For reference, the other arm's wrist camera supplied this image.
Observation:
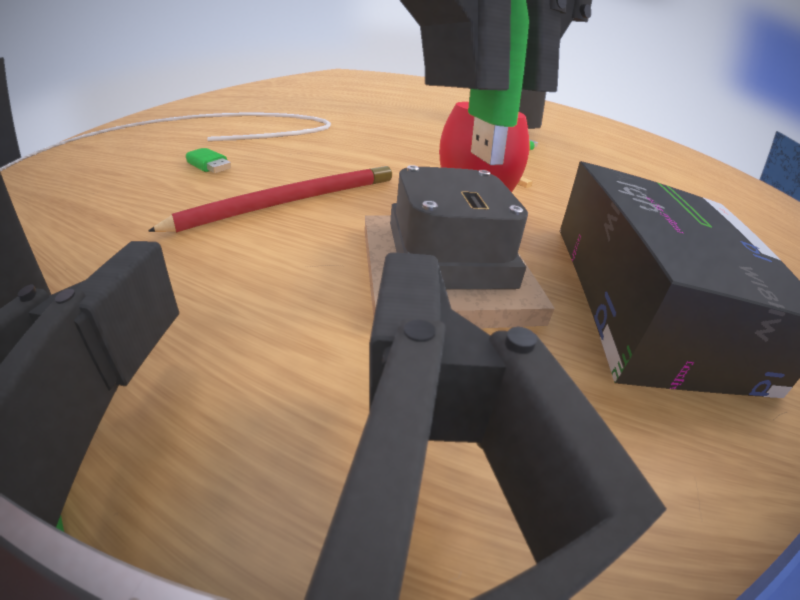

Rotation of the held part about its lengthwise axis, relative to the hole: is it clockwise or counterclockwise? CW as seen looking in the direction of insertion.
Counterclockwise

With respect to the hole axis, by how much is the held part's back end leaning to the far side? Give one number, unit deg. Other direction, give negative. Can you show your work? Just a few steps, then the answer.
If it were straight, the held part would be seen about 75° from end-on
It's seen about 74° from end-on
Its back end leans 75 - 74 = 1° to the near side, so its tip points to the far side
Answer: -1

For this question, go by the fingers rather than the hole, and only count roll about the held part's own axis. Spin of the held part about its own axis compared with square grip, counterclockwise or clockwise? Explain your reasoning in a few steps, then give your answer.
Across its tip, its midline runs from [479, 158] to [493, 158]
Square in the fingers, that would run from [481, 159] to [491, 157]
So it's rolled about 18° clockwise
Answer: Clockwise

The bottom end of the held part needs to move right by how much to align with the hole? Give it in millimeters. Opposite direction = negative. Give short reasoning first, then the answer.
Tip at [486, 158], hole at [474, 200]
Gap along the axis ≈ 15.7 mm
Pushed straight in, it lands at [477, 205]
Its miss has a component of 4.2 px right
Scale that way ≈ 3.17 px/mm
Offset = 4.2 / 3.17 = 1.3 mm
Answer: -1.3

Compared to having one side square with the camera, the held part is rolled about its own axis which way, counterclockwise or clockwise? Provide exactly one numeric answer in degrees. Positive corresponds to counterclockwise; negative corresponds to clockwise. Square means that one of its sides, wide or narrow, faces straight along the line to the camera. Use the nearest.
31

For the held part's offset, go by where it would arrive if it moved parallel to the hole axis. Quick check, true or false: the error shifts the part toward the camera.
True

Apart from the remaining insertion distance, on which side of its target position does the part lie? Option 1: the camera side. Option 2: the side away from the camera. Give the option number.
1

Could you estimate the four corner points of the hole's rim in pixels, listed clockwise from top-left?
[461, 191], [476, 192], [488, 208], [472, 208]

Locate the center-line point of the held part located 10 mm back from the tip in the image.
[490, 125]

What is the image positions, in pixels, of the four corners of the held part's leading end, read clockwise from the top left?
[470, 152], [483, 152], [503, 164], [489, 165]

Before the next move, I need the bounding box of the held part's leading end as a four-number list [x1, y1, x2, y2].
[470, 152, 503, 165]

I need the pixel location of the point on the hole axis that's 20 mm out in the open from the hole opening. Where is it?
[485, 140]

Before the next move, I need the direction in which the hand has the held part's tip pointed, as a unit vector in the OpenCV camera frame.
[-0.03, 0.79, 0.62]

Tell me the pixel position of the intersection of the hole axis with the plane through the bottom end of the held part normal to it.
[482, 153]
